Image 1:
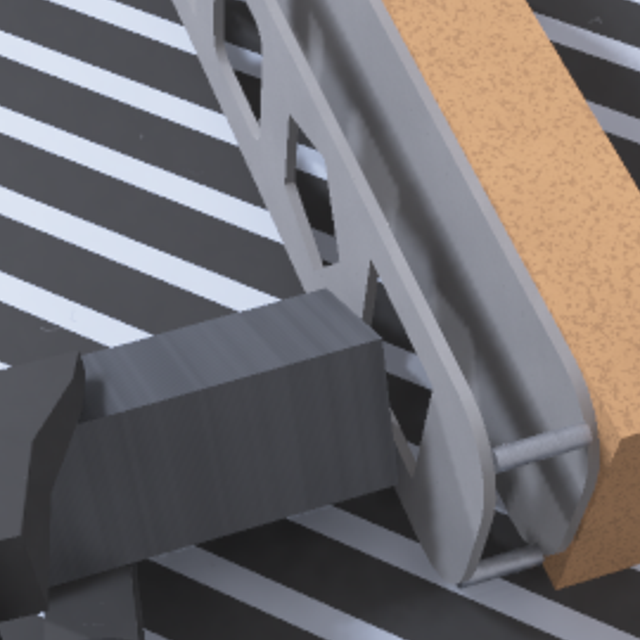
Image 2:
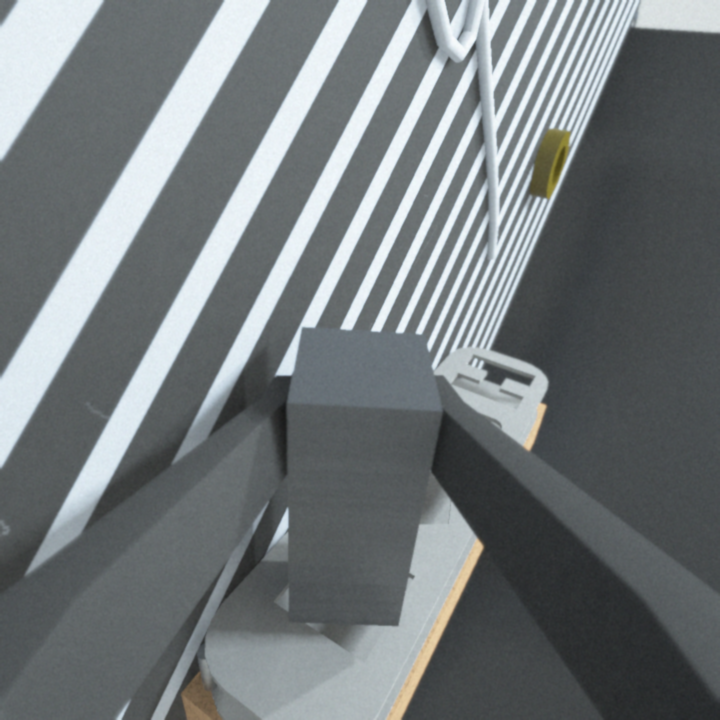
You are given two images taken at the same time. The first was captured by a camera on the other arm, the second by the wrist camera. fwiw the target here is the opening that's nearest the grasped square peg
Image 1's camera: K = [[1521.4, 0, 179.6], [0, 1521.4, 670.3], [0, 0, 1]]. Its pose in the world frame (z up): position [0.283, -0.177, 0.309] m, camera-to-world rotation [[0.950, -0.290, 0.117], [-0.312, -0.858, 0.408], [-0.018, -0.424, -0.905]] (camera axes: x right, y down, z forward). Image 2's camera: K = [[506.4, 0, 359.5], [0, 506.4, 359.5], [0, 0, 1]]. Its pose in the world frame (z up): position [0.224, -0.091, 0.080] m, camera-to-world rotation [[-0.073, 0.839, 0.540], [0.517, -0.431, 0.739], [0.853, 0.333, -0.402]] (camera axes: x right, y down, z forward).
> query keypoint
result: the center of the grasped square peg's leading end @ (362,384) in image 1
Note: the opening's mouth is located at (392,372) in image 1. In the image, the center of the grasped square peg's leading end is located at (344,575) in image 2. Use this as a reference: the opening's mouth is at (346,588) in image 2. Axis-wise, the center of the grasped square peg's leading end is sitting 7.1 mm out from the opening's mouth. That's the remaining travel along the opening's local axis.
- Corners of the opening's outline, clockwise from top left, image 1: (370,258), (433,387), (412,480), (356,359)
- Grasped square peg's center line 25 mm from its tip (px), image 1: (254,415)
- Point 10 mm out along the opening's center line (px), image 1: (349,384)
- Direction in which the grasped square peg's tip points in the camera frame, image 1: [0.95, -0.29, 0.12]
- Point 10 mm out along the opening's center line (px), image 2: (348,570)
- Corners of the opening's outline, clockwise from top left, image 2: (332,529), (415,576), (364,662), (273,601)
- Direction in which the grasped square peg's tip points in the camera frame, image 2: [-0.07, 0.84, 0.54]
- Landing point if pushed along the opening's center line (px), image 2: (343,587)
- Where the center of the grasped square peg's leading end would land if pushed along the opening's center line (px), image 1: (392,376)
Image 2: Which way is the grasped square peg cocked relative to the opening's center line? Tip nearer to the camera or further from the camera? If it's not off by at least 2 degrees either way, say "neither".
neither
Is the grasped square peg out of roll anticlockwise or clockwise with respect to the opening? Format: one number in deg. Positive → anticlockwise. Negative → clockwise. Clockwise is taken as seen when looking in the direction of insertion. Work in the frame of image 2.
31
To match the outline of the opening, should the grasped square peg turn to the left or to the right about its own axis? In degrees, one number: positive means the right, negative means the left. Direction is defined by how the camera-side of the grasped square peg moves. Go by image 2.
-31
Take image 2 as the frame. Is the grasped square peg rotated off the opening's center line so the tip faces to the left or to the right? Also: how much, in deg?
0 degrees
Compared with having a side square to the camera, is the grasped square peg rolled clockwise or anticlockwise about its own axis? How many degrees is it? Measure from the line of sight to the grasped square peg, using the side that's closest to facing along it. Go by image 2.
4 degrees anticlockwise
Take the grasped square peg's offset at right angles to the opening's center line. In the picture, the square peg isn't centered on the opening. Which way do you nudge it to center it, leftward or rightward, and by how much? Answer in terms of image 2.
Rightward, 1.1 mm
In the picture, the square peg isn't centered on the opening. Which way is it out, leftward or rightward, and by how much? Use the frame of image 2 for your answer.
Leftward, 1.1 mm
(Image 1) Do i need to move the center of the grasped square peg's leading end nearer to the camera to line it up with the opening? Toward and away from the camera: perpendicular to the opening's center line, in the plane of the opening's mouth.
Yes
